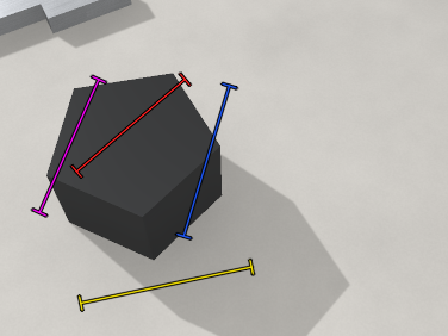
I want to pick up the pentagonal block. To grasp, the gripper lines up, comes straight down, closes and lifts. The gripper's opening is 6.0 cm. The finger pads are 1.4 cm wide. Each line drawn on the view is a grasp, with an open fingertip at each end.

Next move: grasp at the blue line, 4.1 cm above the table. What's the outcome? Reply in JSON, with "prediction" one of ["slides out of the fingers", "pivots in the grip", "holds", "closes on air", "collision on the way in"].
{"prediction": "closes on air"}
